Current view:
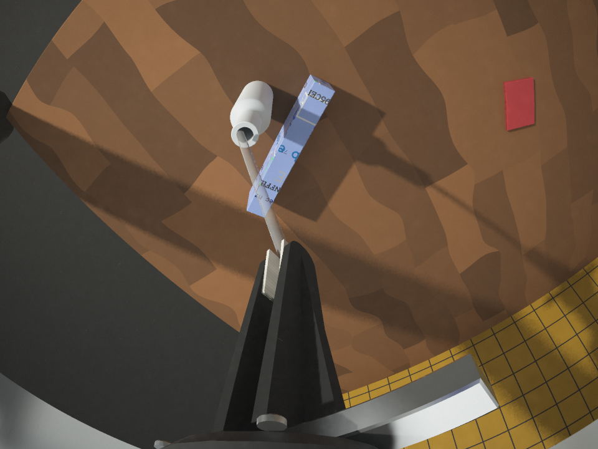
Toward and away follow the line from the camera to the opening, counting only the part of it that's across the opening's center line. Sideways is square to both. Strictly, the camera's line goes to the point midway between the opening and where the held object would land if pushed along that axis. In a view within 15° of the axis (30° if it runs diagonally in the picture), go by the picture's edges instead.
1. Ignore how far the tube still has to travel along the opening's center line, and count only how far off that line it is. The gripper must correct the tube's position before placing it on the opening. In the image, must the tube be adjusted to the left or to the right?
To the right
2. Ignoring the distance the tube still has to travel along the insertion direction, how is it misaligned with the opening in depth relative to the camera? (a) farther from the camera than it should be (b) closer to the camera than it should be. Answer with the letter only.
b
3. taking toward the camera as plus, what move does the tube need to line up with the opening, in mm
-1.6 mm
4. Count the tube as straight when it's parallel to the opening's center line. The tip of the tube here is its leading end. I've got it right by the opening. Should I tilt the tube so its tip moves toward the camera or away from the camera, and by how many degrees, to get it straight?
Tip away from the camera, 6°
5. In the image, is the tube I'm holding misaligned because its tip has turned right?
No
